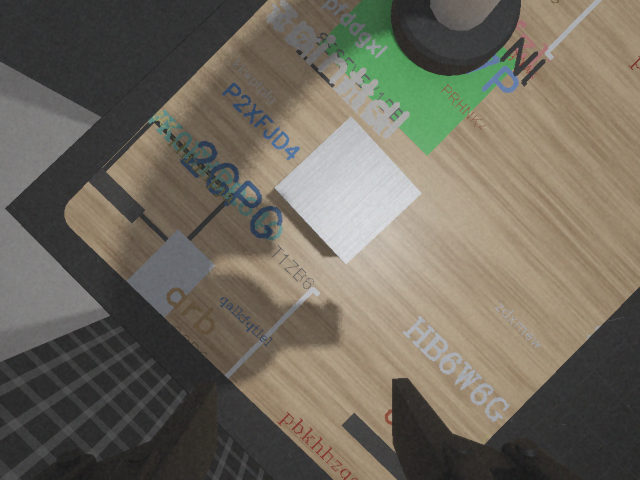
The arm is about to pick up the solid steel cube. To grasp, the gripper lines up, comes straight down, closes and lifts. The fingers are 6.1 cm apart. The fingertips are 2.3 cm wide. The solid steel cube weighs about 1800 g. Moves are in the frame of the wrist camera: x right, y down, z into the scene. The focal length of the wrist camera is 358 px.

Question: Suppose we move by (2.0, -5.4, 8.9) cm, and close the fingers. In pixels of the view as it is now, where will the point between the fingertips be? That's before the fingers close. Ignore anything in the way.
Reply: (345, 251)

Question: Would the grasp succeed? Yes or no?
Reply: No
